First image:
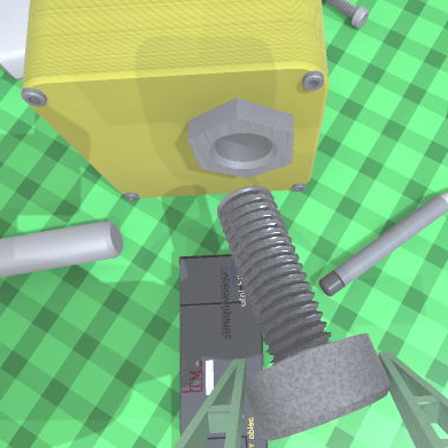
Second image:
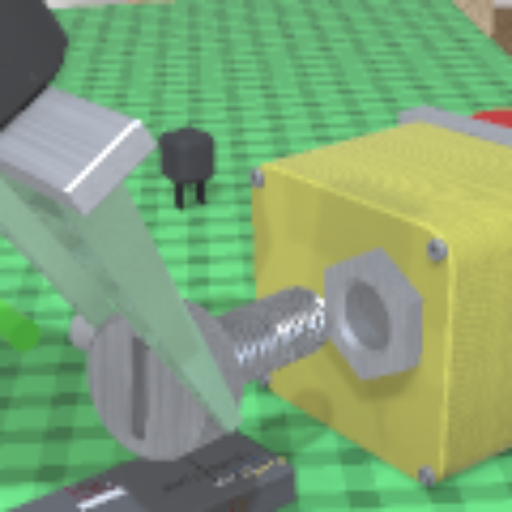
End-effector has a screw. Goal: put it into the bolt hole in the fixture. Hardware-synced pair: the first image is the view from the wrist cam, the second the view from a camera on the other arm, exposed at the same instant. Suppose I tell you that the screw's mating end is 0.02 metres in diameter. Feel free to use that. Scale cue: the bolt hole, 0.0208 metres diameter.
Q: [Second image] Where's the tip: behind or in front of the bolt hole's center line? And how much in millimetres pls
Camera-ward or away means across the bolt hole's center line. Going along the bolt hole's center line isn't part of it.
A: In front, 3.5 mm
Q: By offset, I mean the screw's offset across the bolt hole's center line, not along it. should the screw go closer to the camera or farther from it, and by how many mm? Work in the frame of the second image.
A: farther from the camera, 3.5 mm
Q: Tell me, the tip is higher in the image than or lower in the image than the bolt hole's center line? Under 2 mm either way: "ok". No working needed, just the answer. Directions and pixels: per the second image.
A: Higher
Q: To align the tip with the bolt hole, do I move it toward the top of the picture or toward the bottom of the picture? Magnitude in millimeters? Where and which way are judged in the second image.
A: Down, 5.7 mm
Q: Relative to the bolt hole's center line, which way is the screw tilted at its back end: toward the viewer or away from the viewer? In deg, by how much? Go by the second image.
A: Toward, 19 deg
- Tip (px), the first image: (244, 203)
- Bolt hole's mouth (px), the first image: (243, 152)
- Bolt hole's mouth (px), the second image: (362, 318)
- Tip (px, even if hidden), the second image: (303, 319)
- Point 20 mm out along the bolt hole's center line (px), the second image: (309, 338)
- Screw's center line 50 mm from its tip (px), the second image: (192, 366)
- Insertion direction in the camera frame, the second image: [0.82, -0.33, 0.47]
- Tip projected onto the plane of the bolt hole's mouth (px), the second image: (362, 298)
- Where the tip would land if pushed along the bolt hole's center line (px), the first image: (241, 142)
